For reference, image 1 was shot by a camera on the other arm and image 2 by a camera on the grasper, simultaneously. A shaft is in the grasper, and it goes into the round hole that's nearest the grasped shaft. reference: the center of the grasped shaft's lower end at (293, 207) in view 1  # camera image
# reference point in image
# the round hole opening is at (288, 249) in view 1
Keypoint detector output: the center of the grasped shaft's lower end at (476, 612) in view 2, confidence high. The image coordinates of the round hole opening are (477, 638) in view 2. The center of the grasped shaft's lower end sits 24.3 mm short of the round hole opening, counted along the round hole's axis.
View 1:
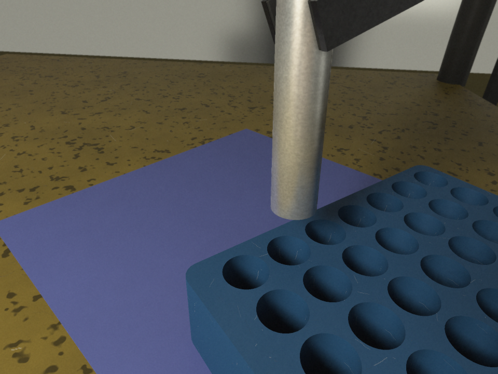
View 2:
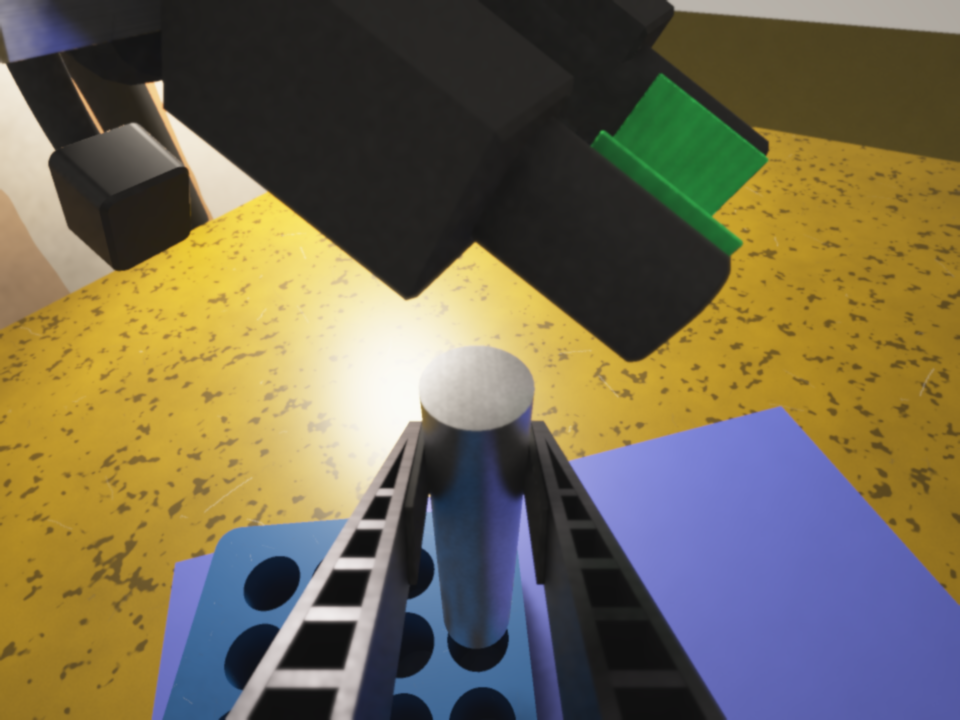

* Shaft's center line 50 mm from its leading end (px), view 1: (300, 96)
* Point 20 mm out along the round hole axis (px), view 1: (292, 216)
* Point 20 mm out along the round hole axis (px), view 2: (473, 615)
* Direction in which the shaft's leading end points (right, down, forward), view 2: [0.00, 0.72, 0.70]
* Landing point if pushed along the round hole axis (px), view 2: (481, 640)
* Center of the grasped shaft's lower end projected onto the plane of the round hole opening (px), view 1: (288, 248)
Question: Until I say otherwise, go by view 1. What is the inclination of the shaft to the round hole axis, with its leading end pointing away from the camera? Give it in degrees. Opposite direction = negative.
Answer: -3
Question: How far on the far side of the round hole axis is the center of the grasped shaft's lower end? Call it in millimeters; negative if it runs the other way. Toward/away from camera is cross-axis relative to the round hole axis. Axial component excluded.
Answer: +1.4
